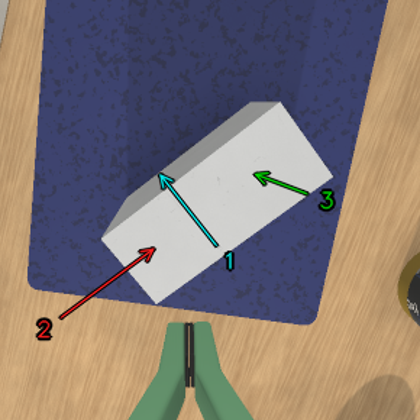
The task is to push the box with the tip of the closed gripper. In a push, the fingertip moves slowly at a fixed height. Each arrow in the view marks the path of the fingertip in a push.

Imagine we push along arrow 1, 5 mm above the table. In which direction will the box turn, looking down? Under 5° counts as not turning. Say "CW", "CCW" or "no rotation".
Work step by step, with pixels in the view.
The push goes from [216, 245] to [160, 175].
In the view, it goes mostly up.
The center of mass is at [209, 189]. Projected to the push's height, it's at [206, 177].
The push's line passes left of the center of mass.
Pushing up, left of the center of mass, turns it clockwise.
Answer: CW
